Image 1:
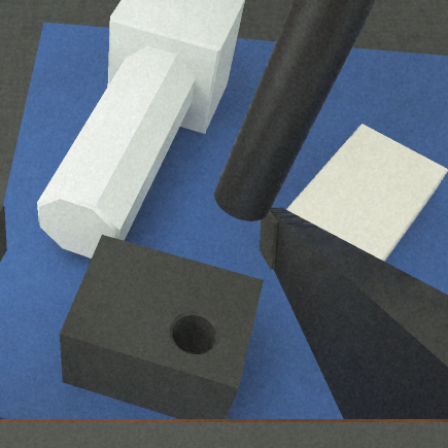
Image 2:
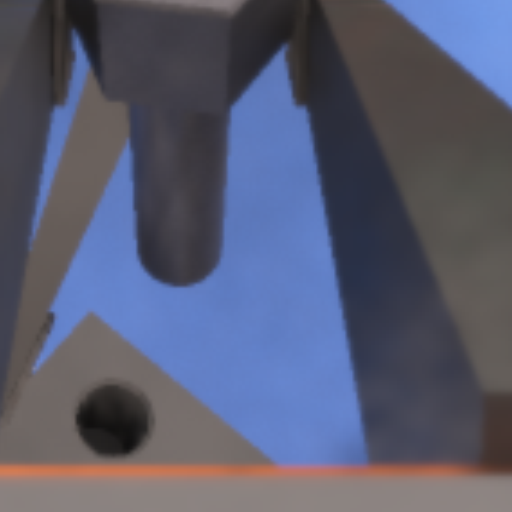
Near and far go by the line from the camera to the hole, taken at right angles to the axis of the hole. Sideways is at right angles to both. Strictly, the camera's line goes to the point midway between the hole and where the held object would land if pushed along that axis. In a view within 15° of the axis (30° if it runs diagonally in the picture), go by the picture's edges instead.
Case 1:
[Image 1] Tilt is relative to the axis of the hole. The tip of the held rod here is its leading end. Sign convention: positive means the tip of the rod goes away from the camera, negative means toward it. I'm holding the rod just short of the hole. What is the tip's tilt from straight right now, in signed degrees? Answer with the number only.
-9.3
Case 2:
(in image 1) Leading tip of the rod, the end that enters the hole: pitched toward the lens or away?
Toward the lens
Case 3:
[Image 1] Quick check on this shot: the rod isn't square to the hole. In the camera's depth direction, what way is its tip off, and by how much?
Toward the camera, 9.3°
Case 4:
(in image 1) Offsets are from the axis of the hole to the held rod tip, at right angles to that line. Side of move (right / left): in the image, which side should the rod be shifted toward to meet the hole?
Left
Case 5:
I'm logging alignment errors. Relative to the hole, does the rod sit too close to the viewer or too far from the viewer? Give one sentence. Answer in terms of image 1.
It sits too close to the viewer.
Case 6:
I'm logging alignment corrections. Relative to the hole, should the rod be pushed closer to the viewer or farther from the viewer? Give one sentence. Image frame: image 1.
It should be pushed farther from the viewer.
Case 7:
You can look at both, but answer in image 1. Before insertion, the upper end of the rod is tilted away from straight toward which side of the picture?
Right
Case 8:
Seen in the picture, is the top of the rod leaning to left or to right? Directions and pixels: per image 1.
right
